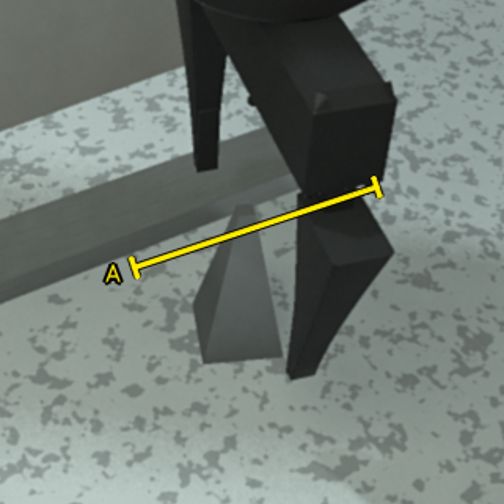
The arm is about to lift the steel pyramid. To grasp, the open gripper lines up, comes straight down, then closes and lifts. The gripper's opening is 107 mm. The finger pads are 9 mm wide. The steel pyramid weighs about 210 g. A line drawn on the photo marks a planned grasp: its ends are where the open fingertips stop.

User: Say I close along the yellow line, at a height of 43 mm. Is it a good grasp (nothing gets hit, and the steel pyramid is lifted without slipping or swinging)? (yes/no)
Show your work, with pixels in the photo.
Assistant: Open fingertips: (134, 267) and (376, 187)
Way in: clear.
The fingers overlap it by 13 mm from their tips.
They meet a corner or a slope.
That's too steep for friction to hold.
Answer: no
